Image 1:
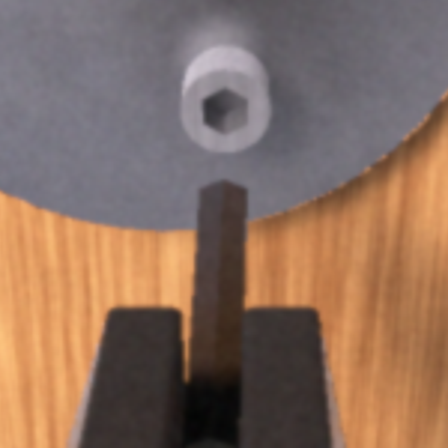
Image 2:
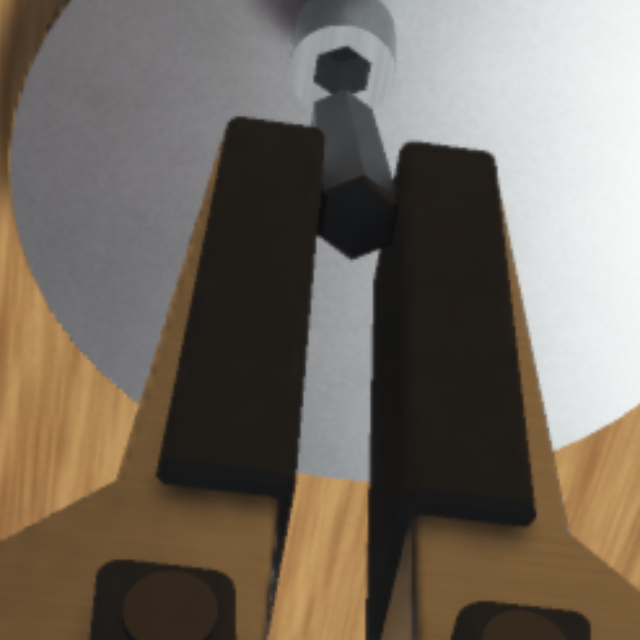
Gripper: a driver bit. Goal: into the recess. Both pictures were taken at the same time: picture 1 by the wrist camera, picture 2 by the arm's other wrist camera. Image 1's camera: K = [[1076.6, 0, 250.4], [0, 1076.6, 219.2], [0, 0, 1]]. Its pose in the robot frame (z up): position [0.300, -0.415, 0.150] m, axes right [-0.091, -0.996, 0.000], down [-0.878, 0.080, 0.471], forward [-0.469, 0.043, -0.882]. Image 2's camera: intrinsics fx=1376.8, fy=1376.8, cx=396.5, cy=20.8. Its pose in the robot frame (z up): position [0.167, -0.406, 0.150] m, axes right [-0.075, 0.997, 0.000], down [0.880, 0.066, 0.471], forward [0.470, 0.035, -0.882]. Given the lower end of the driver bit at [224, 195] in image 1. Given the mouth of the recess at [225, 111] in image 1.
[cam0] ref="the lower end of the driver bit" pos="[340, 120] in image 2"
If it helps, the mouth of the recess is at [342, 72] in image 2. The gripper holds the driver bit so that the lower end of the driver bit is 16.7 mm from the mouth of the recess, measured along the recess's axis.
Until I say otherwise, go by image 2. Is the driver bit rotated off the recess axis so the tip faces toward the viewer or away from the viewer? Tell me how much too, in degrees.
Away, 20 degrees
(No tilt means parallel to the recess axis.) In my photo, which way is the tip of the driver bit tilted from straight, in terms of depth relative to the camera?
Away from the camera
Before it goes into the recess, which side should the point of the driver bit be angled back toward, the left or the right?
It should be angled back toward the right.
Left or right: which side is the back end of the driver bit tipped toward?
Right
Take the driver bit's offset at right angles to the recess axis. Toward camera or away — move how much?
4.1 mm away from the camera.
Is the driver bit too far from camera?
No
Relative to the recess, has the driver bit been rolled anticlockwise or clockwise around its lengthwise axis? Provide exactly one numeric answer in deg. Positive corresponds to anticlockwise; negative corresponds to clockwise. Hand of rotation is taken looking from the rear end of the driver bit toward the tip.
1
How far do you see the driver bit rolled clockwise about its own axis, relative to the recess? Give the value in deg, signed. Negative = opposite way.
-1
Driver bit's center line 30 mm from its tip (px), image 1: [213, 408]
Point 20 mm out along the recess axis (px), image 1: [221, 177]
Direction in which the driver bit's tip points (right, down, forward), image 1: [0.02, -0.75, 0.66]
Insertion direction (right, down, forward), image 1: [0.00, -0.47, 0.88]
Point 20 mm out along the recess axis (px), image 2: [335, 173]
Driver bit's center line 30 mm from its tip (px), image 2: [354, 200]
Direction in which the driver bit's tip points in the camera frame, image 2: [-0.08, -0.14, 0.99]
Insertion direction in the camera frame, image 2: [0.00, -0.47, 0.88]
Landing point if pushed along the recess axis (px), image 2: [346, 40]
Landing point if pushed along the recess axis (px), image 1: [226, 140]
